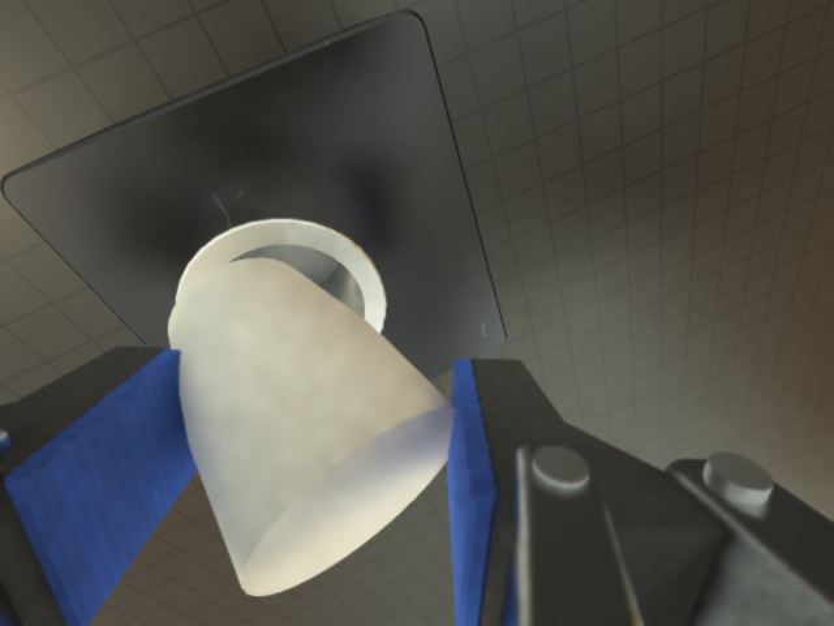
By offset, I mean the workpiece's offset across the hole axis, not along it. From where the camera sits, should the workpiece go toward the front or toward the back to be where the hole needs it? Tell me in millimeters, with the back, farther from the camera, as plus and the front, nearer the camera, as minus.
+5.4 mm
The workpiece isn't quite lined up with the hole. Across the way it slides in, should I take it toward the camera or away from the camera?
away
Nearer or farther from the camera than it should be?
nearer
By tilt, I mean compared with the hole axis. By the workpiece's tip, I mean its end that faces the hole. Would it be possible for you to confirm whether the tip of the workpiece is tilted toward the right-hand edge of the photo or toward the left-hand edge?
It is tilted toward the left-hand edge.
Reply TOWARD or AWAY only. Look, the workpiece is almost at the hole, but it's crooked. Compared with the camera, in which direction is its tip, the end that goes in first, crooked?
TOWARD
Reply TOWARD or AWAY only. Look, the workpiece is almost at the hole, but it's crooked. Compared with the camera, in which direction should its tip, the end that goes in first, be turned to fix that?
AWAY
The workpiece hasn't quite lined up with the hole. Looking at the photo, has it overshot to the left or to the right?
It has overshot to the left.
